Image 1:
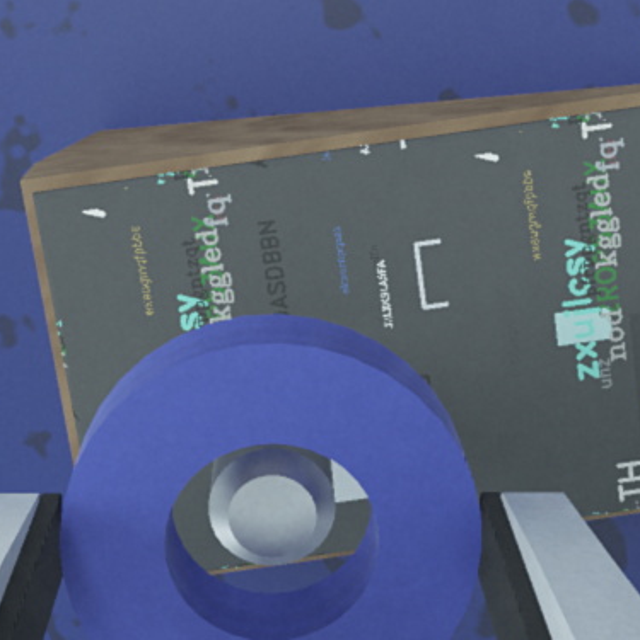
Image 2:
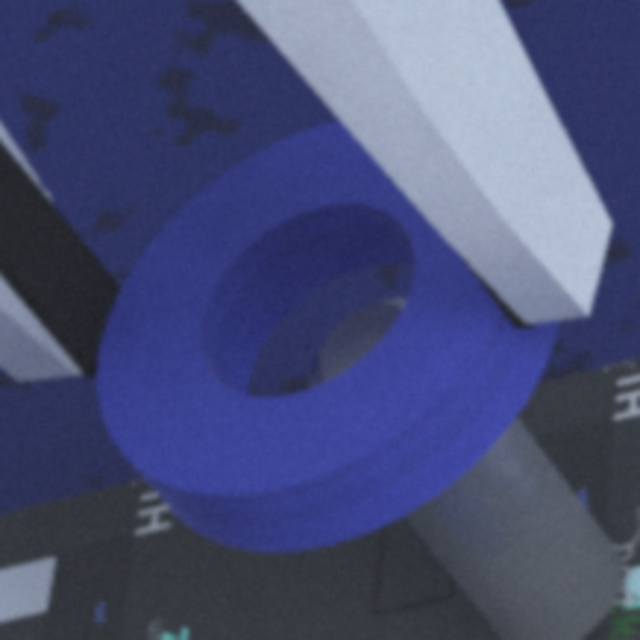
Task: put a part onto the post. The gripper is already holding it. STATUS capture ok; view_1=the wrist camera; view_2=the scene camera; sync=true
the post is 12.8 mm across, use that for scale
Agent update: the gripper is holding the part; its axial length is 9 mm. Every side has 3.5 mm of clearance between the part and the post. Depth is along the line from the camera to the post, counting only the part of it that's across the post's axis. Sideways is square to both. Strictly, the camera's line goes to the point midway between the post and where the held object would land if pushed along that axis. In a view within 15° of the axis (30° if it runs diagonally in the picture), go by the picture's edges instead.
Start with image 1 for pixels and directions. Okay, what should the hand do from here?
It's lined up and straight, so guide it straight on.
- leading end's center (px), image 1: [272, 501]
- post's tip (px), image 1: [272, 516]
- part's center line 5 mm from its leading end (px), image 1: [272, 525]
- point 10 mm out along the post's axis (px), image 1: [271, 567]
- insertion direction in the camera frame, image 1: [-0.04, -0.19, 0.98]
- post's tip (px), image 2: [367, 345]
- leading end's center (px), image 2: [353, 358]
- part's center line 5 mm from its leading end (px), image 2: [326, 323]
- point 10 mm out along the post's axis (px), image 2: [313, 275]
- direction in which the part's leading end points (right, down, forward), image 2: [0.34, 0.65, 0.68]
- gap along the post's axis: 1 mm
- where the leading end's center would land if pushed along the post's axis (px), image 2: [360, 367]
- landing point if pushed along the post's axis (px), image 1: [272, 495]
